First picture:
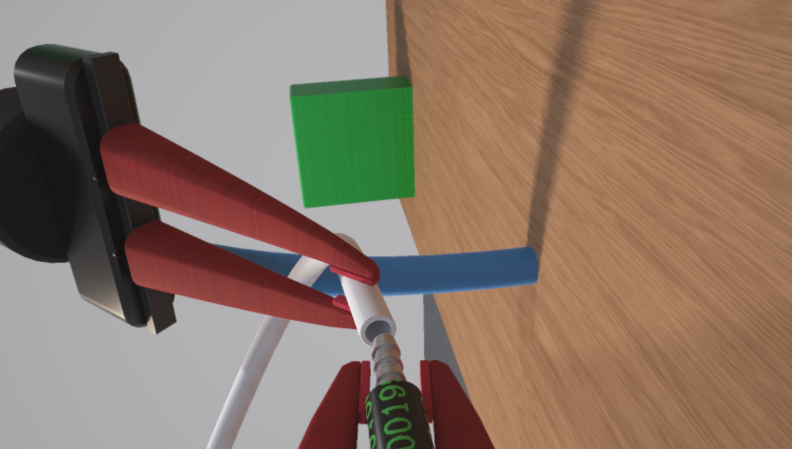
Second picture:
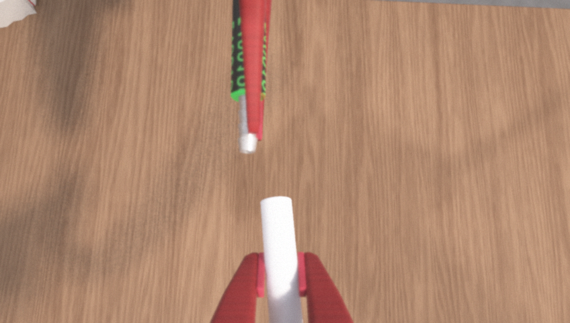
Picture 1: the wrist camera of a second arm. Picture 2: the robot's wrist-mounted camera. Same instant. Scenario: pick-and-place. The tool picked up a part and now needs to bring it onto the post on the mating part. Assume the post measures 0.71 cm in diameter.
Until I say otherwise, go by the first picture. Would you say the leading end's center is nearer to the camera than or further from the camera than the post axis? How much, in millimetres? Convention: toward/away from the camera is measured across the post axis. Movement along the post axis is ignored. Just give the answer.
10 mm further

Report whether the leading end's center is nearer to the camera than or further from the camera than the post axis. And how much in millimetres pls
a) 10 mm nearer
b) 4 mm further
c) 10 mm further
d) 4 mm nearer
c

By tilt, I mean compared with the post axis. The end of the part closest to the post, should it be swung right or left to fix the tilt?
It should be swung left.

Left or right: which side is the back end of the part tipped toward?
Left

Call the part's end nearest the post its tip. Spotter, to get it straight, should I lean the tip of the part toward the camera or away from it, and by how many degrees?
Away from the camera, 4°

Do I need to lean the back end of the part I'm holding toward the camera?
Yes.

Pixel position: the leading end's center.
(378, 331)

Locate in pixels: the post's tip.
(384, 342)

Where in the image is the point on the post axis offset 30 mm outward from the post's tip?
(373, 276)

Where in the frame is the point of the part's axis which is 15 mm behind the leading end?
(367, 305)

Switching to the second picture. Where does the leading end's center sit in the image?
(275, 200)

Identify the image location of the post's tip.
(247, 152)

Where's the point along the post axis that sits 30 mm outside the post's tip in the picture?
(246, 239)

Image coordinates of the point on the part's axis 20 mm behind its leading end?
(280, 260)

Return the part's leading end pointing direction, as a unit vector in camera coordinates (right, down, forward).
[-0.09, -0.94, 0.32]

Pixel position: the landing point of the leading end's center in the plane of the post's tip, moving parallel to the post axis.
(275, 151)

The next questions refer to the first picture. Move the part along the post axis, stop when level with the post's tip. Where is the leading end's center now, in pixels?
(384, 373)
